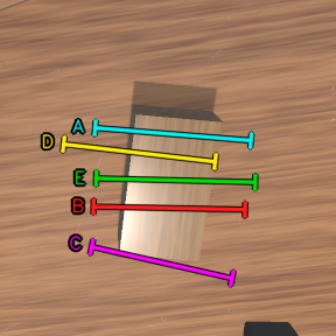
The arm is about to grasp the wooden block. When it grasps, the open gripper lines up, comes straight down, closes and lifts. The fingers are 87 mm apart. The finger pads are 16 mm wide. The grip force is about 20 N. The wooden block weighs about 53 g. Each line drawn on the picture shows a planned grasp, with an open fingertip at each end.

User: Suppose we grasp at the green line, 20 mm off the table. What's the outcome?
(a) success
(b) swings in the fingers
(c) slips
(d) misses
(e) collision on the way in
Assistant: a
